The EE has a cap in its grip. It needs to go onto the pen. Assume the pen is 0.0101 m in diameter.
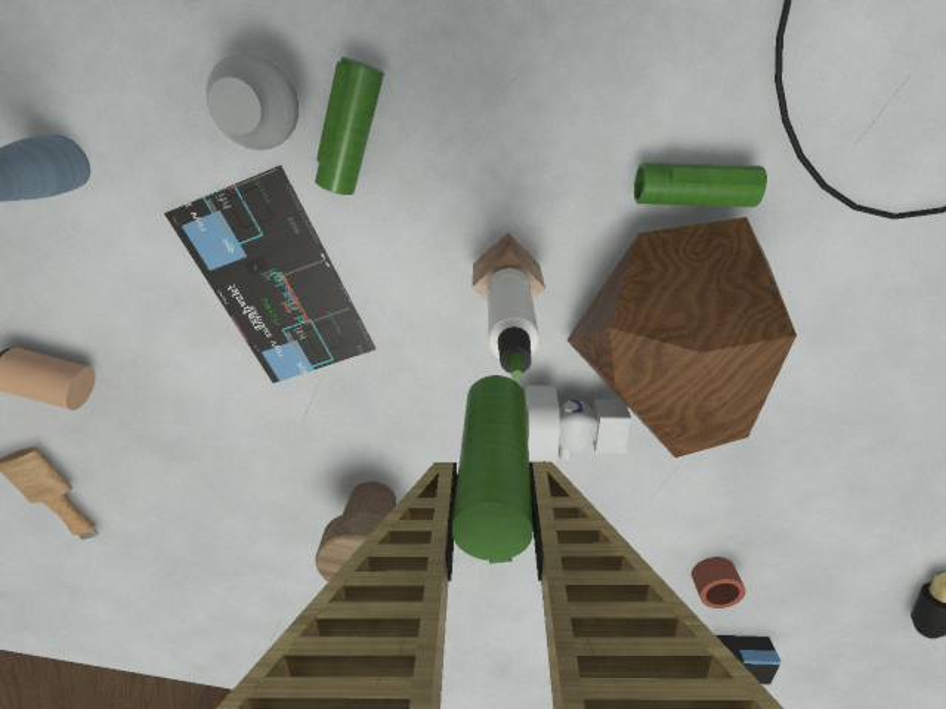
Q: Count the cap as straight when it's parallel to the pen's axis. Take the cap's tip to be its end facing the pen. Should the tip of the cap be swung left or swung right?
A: It should be swung left.

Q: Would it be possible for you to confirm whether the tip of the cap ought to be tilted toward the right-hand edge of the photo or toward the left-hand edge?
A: It ought to be tilted toward the left-hand edge.

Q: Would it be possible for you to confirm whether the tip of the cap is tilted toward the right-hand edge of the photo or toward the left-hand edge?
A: It is tilted toward the right-hand edge.

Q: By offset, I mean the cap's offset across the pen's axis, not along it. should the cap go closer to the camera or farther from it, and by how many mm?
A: farther from the camera, 1 mm

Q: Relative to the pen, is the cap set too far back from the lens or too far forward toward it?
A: Too far forward toward the lens, 1 mm.

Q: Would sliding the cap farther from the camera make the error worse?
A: No

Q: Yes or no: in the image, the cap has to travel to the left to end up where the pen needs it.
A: No
